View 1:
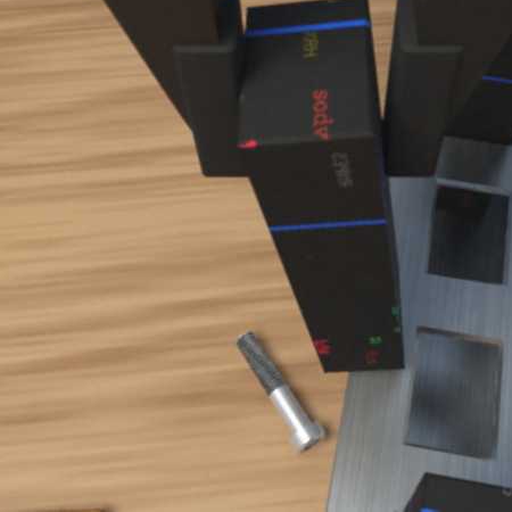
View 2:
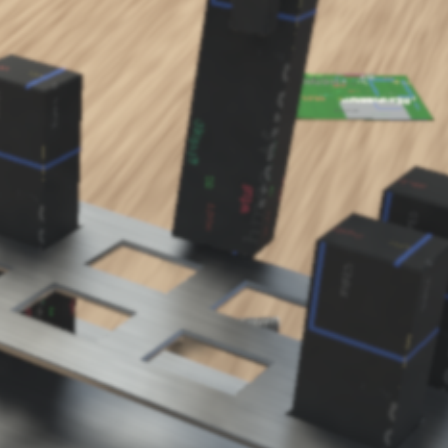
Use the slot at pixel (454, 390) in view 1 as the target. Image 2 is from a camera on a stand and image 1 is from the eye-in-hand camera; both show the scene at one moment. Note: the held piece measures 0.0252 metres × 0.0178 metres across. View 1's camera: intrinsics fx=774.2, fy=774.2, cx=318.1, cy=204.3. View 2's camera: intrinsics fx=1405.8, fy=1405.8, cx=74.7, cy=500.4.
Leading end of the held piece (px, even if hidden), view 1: (363, 318)
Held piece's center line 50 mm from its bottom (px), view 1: (337, 204)
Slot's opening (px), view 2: (143, 265)
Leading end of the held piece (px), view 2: (222, 239)
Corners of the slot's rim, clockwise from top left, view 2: (86, 263), (123, 240), (200, 266), (164, 291)
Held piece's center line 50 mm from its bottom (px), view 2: (252, 62)
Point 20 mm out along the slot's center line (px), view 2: (147, 198)
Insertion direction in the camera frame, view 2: [-0.03, 0.80, 0.60]
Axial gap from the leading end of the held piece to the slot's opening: 2.8 mm
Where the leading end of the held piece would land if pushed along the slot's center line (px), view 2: (221, 248)
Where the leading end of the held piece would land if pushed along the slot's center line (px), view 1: (362, 323)
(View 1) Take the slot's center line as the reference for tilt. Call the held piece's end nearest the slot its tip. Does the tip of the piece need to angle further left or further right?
Further left
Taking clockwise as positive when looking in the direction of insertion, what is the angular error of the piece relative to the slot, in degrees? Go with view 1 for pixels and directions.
-10°
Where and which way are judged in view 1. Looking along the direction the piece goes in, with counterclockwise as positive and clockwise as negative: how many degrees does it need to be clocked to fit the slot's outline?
-10°
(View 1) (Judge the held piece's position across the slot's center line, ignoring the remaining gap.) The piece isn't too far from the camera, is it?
Yes, it is.
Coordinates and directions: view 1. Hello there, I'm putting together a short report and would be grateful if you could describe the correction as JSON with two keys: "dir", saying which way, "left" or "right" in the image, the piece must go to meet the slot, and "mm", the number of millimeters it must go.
{"dir": "right", "mm": 24.1}
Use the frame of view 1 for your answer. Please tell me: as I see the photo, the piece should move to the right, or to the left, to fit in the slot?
To the right
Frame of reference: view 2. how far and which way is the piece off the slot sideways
21.6 mm right
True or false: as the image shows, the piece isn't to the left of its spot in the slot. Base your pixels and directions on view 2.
True
